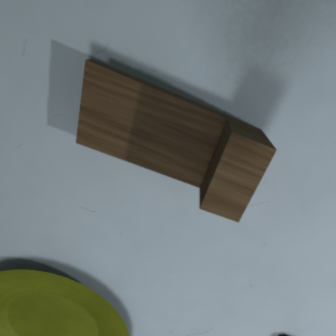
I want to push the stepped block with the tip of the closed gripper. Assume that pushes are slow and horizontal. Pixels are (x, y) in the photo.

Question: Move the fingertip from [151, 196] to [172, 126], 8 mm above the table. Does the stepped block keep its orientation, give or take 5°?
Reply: No.

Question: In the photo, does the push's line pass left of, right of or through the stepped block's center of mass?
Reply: Left of it

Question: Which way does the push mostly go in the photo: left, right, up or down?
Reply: up
